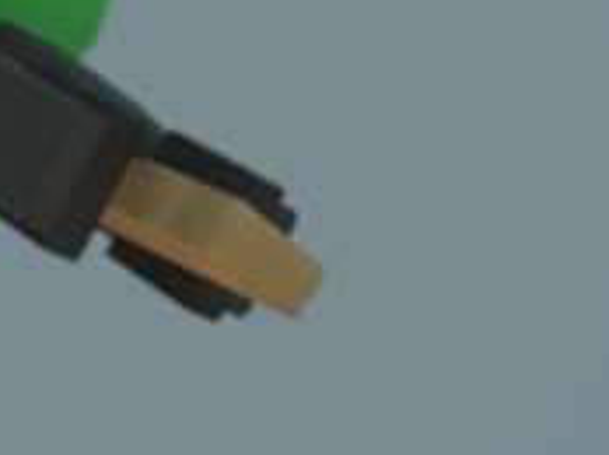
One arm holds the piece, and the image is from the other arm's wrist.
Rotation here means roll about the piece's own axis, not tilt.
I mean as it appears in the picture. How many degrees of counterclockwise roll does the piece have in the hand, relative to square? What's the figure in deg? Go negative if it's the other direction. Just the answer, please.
-11
